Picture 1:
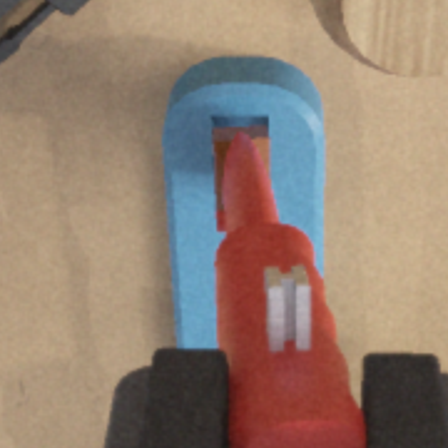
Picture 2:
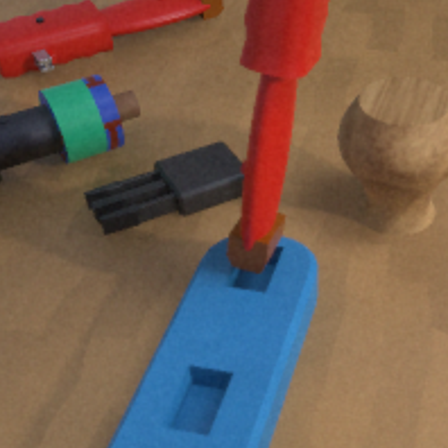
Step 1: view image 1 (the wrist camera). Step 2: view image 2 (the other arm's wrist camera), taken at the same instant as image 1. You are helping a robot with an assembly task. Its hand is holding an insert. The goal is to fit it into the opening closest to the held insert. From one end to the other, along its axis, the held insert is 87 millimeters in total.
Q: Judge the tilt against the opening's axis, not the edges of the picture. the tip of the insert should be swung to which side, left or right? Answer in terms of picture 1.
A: right

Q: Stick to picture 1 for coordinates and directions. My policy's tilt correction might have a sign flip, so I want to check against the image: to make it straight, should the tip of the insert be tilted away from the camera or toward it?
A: The tip should be tilted toward the camera.

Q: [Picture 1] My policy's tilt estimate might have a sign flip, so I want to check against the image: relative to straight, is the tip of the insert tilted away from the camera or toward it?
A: The tip is tilted away from the camera.
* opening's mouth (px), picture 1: (240, 154)
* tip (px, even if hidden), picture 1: (238, 161)
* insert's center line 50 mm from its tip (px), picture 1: (267, 315)
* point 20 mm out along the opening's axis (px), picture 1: (235, 229)
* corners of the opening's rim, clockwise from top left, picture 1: (210, 115), (268, 115), (270, 192), (214, 192)
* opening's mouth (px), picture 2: (254, 266)
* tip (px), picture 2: (253, 258)
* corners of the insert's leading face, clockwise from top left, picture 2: (246, 244), (273, 251), (260, 274), (232, 266)
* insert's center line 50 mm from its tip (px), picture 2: (283, 45)
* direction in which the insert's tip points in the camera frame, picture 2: [-0.17, 0.79, 0.59]
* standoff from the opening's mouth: 2.1 mm
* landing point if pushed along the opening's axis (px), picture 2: (254, 265)
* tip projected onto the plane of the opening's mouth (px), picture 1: (239, 153)
